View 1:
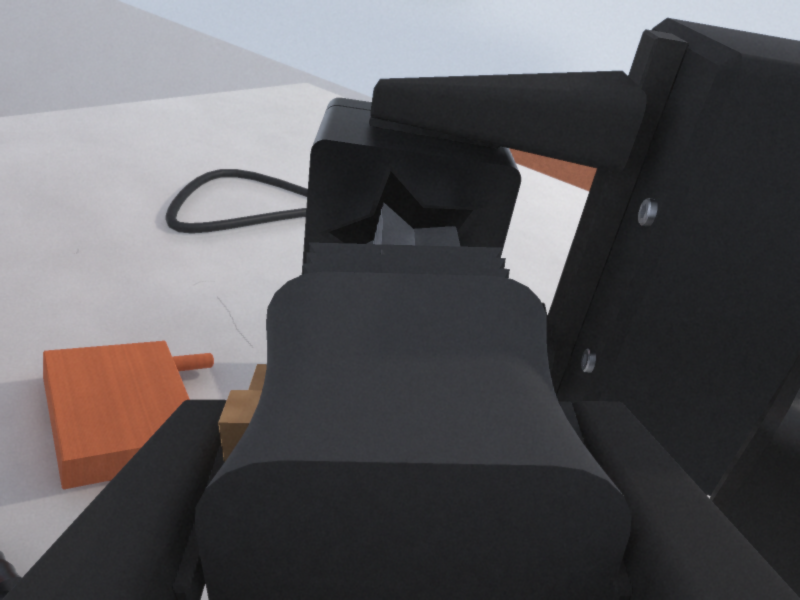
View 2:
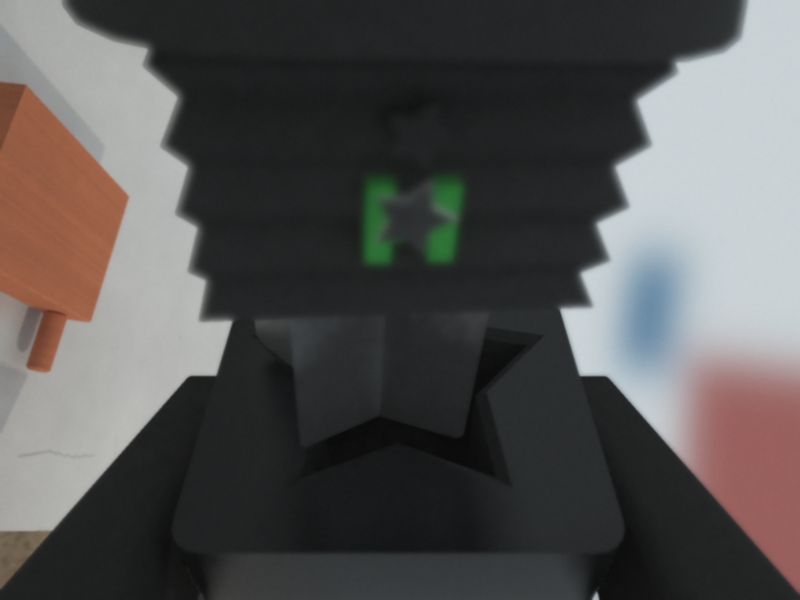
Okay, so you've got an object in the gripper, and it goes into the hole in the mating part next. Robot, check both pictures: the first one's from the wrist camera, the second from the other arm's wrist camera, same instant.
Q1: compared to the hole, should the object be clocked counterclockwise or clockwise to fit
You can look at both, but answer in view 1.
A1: clockwise
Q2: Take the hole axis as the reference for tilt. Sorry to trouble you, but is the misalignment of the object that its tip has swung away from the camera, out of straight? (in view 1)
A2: Yes
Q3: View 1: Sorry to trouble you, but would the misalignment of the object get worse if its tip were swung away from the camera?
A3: Yes
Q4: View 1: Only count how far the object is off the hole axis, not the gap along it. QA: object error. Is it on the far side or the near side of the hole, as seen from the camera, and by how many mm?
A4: Far side, 3 mm
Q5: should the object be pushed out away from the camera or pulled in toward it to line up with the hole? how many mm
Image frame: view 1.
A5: pulled in toward the camera, 3 mm
